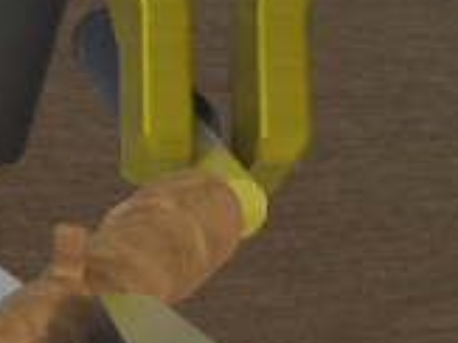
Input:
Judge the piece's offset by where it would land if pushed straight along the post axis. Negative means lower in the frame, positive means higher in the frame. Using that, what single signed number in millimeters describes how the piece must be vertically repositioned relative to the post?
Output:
-0.8 mm
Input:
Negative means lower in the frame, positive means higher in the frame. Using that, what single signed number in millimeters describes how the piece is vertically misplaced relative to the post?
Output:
+0.8 mm
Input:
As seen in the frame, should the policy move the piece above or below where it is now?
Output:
Below
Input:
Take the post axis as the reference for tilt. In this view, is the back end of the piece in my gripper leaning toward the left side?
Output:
Yes
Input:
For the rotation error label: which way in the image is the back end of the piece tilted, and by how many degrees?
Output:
Left, 26°
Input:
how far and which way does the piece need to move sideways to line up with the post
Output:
6.2 mm right
